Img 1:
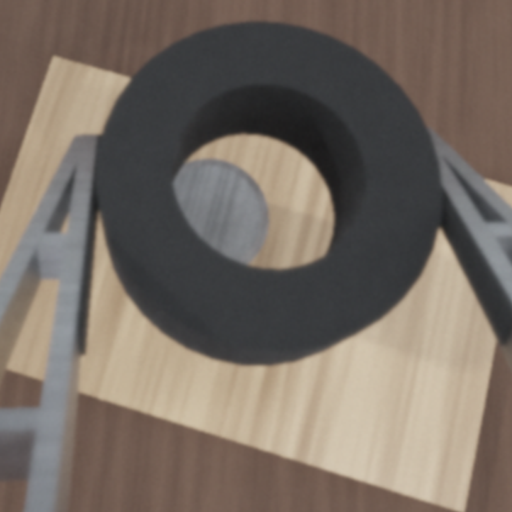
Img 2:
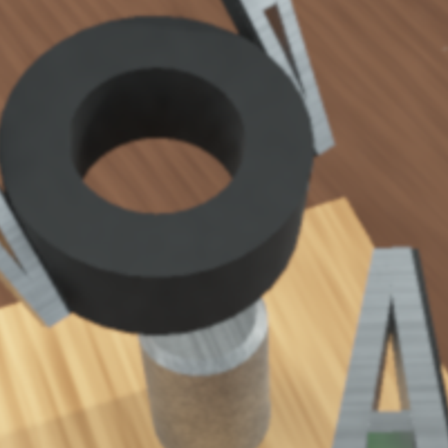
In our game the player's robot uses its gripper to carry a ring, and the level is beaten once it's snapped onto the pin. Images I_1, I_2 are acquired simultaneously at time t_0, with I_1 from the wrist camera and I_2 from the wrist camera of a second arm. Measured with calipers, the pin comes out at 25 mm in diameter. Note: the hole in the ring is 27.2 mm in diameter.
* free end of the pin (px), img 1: (210,215)
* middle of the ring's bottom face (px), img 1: (250,211)
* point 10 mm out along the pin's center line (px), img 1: (213,210)
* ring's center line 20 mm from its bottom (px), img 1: (269,171)
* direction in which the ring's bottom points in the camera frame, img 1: [-0.02, 0.39, 0.92]
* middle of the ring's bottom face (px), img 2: (158,205)
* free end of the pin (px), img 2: (201,313)
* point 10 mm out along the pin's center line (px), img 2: (198,281)
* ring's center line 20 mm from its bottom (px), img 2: (157,138)
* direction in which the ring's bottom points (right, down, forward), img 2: [-0.09, 0.51, 0.86]
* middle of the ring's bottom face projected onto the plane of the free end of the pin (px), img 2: (172,316)
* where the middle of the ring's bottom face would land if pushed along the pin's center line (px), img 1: (232,229)

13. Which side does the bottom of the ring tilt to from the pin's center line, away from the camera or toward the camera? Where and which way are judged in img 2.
away

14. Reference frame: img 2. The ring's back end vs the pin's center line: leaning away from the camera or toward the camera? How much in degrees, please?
toward, 9°

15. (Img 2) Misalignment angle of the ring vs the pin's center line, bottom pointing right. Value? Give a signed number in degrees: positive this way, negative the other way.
-4
